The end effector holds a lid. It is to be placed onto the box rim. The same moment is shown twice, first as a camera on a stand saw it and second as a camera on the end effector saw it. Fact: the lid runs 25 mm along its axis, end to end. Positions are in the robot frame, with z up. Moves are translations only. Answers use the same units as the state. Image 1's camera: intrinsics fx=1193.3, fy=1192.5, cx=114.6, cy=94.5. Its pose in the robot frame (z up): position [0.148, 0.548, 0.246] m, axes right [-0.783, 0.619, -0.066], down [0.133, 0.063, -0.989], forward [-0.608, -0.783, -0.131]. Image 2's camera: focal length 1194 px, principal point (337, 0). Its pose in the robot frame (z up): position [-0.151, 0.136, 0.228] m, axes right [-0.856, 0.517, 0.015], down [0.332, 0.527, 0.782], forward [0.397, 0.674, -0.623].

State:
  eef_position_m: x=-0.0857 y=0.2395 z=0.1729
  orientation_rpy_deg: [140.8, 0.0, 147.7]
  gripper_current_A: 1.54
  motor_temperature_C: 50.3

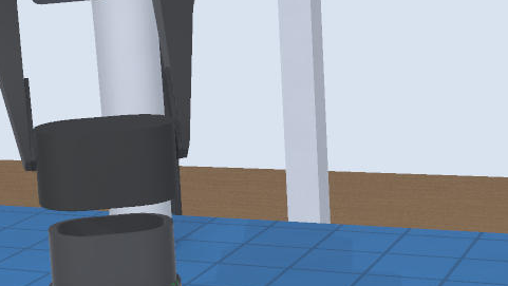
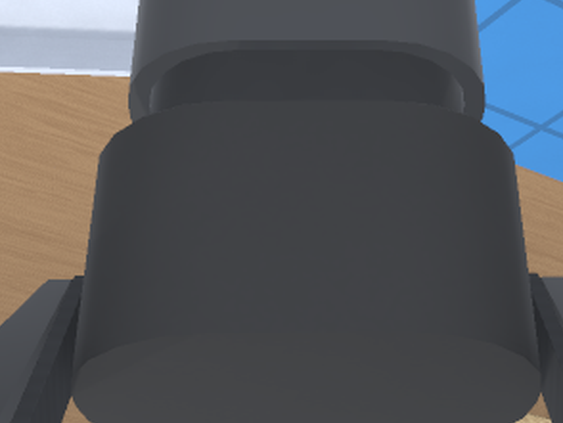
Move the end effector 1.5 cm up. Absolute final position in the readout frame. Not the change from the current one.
x=-0.0857 y=0.2395 z=0.1879
